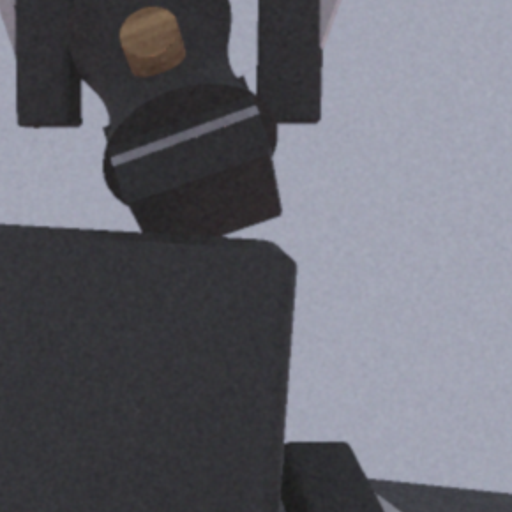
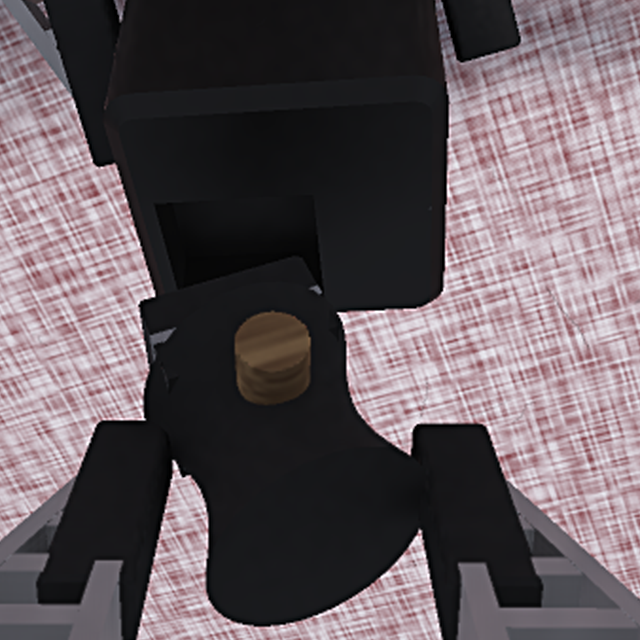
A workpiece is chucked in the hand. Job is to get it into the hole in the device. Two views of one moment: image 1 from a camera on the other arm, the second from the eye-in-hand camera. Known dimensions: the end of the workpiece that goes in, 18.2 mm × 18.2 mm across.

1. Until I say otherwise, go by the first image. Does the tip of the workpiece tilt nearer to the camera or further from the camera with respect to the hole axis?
nearer
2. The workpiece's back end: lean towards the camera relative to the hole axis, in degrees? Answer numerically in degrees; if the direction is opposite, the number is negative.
-3
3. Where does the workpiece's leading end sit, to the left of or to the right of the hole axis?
right
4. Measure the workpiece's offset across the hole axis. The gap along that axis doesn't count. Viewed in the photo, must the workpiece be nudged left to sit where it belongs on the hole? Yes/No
Yes
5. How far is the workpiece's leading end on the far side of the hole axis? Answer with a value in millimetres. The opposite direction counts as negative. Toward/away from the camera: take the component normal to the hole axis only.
-2
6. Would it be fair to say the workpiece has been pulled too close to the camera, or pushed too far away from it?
pulled
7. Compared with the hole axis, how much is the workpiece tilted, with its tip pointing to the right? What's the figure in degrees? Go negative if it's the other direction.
22
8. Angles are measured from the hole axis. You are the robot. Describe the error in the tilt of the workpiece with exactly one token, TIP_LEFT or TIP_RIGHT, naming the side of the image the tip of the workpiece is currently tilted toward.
TIP_RIGHT
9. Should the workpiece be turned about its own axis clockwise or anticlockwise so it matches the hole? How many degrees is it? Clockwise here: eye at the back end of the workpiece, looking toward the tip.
anticlockwise, 6°
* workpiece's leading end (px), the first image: (209, 210)
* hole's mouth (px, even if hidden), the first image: (187, 309)
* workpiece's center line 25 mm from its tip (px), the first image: (156, 54)
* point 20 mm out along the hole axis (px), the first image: (203, 165)
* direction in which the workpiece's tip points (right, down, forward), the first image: [0.24, 0.89, -0.40]
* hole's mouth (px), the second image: (243, 252)
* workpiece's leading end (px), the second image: (223, 329)
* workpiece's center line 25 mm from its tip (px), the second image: (307, 515)
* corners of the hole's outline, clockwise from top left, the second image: (153, 203), (313, 194), (324, 296), (181, 304)
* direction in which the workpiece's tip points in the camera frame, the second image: [-0.38, -0.68, 0.62]
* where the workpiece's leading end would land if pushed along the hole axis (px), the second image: (229, 244)
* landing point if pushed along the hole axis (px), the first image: (198, 305)
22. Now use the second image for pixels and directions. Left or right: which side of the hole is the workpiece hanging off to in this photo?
left
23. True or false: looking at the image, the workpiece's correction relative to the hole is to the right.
True
